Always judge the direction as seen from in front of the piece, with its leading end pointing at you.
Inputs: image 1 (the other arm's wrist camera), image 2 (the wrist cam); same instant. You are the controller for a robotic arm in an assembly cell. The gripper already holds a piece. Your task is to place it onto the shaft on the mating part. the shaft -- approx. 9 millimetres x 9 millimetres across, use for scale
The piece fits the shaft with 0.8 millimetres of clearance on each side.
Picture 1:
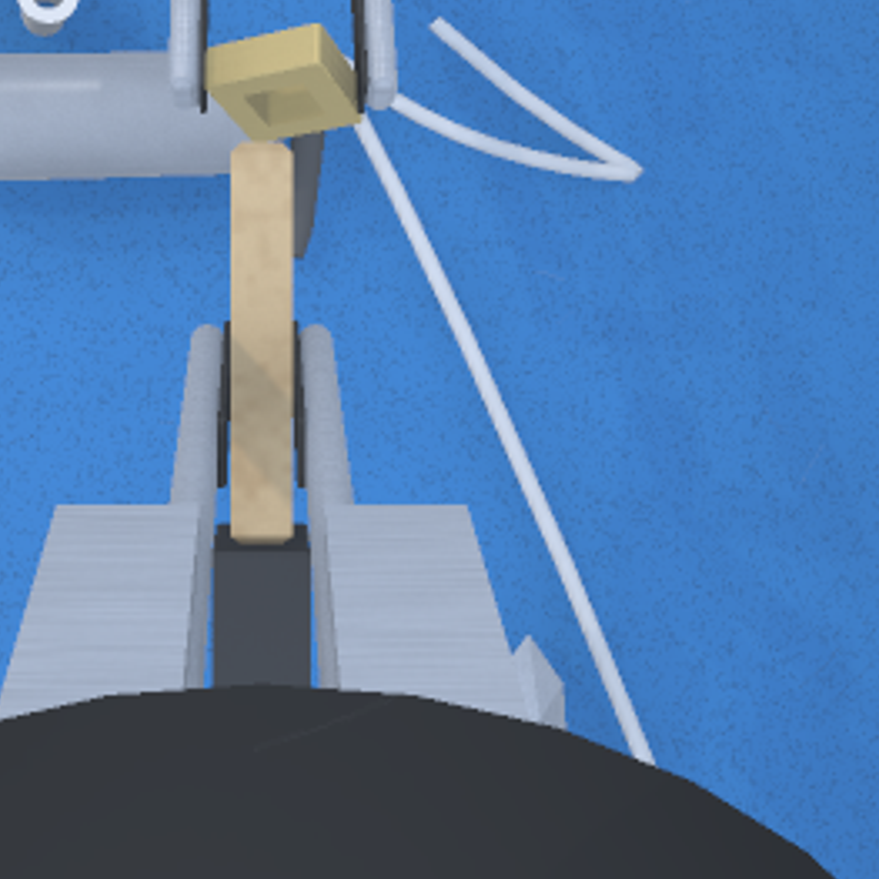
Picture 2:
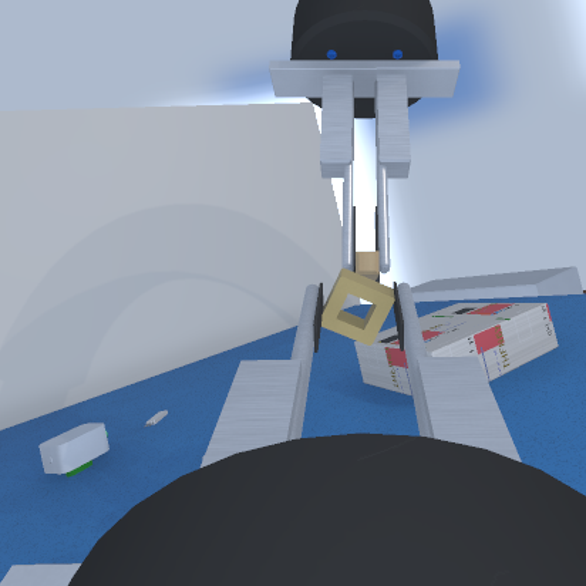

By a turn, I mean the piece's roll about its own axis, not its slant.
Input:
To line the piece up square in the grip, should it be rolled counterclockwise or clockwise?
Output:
Clockwise
